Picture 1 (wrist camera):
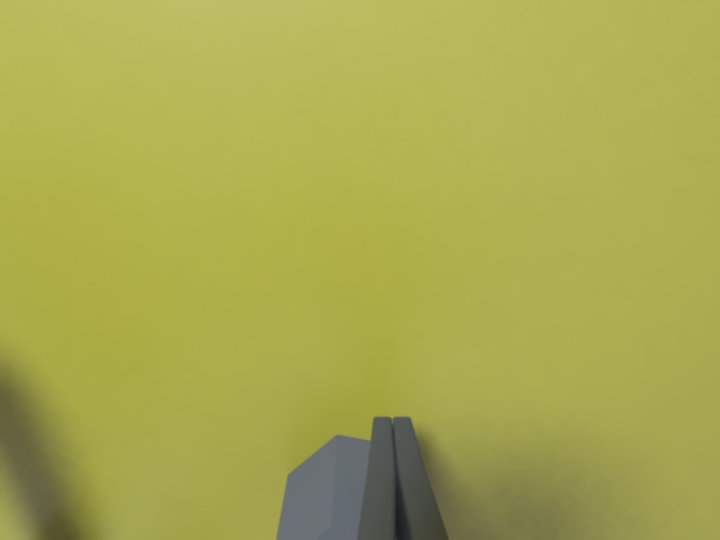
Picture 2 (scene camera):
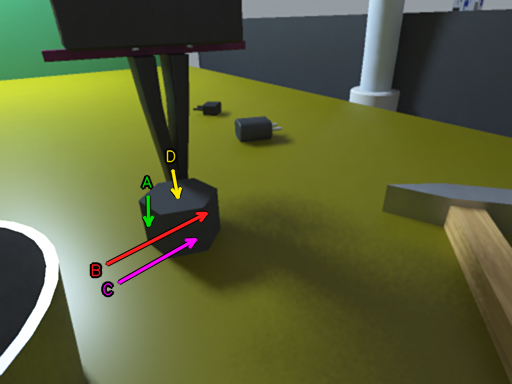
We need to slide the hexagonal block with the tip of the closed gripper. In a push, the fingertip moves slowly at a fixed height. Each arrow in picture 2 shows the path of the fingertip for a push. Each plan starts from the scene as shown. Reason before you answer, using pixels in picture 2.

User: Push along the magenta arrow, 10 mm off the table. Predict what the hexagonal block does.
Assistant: Center of mass: (182, 215)
Path: (119, 282) to (195, 239)
Looking along the push, its line passes 21 mm right of the center of mass.
Pushing on the right turns it counterclockwise.
Answer: It slides, and turns counterclockwise by about 35° (seen from above).

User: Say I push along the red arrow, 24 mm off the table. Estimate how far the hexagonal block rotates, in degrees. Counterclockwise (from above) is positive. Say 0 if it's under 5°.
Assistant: Center of mass: (182, 215)
Path: (107, 263) to (206, 213)
Looking along the push, its line passes 20 mm right of the center of mass.
Pushing on the right turns it counterclockwise.
Answer: 47
